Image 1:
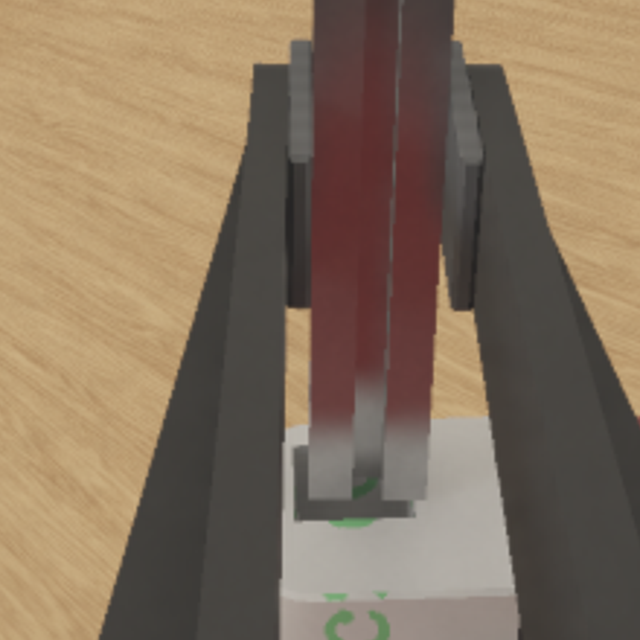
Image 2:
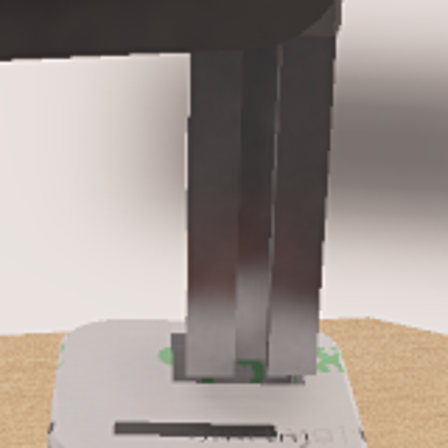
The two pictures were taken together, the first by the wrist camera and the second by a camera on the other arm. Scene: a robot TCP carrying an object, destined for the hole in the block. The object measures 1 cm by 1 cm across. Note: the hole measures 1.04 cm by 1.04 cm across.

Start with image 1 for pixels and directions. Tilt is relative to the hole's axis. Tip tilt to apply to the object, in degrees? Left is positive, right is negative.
-3.1°
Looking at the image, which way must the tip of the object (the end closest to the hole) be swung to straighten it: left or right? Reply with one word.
right
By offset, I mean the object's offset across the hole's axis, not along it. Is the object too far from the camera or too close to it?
Too far from the camera, by 0.9 mm.
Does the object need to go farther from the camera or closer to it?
Closer to the camera, by 0.9 mm.
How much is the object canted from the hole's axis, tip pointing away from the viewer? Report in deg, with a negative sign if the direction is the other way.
2.1
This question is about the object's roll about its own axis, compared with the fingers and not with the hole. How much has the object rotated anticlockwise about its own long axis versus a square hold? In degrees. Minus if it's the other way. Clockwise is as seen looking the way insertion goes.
0.0
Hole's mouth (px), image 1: (352, 480)
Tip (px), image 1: (365, 461)
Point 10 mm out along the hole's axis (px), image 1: (348, 387)
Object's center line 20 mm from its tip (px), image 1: (371, 270)
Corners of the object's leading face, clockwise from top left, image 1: (308, 424), (418, 425), (426, 500), (308, 498)
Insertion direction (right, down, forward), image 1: [0.06, 0.88, 0.46]
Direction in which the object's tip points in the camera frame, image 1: [0.01, 0.87, 0.50]
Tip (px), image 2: (248, 348)
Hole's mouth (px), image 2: (235, 358)
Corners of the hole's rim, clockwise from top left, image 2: (170, 333), (294, 335), (305, 385), (172, 382)
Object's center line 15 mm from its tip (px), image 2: (254, 164)
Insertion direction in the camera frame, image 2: [-0.01, 0.86, 0.52]
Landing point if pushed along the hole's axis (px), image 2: (247, 364)
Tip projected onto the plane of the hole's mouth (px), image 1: (365, 473)
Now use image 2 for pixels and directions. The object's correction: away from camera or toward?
Away from the camera.
